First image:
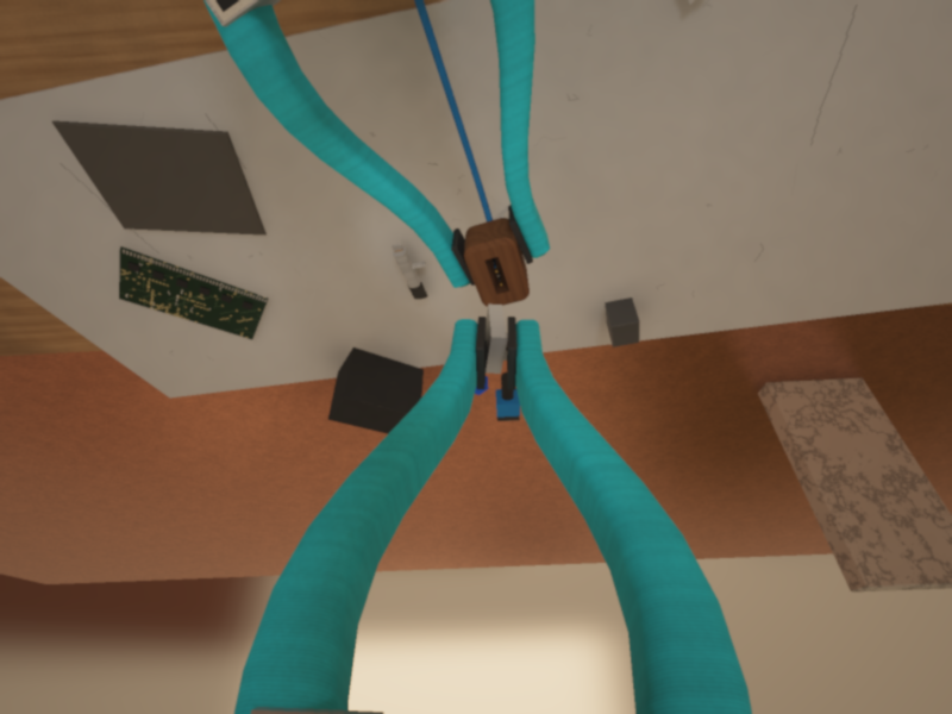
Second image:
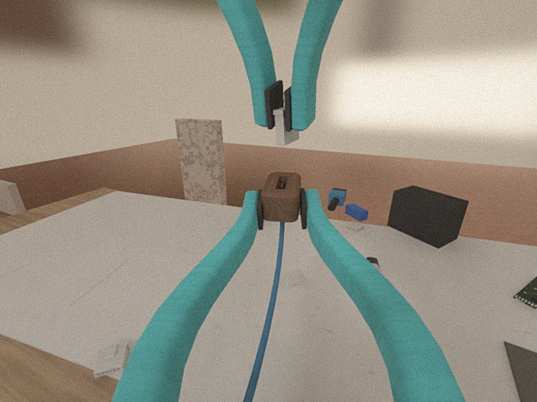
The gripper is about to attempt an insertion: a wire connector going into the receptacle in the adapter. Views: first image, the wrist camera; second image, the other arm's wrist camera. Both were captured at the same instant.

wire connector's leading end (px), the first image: (492, 320)
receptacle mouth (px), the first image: (497, 276)
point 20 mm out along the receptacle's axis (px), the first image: (498, 310)
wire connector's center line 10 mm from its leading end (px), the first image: (494, 342)
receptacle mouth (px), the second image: (282, 182)
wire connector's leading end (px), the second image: (288, 142)
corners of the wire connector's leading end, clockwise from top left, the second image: (276, 145), (291, 138), (299, 139), (284, 146)
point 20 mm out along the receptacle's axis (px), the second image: (281, 145)
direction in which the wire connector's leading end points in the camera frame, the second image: [0.06, 0.90, 0.43]
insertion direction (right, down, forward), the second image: [0.04, 0.86, 0.50]
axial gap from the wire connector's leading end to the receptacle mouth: 21 mm
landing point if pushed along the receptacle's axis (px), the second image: (288, 180)
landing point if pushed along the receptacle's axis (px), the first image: (491, 284)
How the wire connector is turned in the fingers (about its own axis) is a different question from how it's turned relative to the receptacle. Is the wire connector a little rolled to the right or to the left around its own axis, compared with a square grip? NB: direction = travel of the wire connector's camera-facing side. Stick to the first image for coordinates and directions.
right
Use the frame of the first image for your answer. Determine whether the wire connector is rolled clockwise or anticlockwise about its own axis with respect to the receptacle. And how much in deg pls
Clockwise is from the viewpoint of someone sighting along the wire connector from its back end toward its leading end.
23.2° clockwise
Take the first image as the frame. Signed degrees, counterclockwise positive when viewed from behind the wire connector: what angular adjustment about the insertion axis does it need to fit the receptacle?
+23.2
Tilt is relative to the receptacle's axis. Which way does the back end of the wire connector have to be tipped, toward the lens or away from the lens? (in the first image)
Toward the lens
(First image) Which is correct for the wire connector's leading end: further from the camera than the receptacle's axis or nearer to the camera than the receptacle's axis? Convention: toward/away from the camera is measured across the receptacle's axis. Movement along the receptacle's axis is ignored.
further
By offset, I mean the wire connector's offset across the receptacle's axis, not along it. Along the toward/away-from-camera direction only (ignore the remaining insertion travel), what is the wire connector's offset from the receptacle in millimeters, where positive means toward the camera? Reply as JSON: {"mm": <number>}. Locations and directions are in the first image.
{"mm": -4}
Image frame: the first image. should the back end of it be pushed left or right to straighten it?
left
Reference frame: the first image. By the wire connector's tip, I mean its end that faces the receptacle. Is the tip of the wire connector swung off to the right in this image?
No.
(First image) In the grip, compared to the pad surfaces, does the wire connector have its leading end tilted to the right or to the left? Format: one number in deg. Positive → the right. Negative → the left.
-5.1
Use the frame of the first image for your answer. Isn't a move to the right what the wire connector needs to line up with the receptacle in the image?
Yes
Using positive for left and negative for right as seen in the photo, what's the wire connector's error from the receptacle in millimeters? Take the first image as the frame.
+2 mm
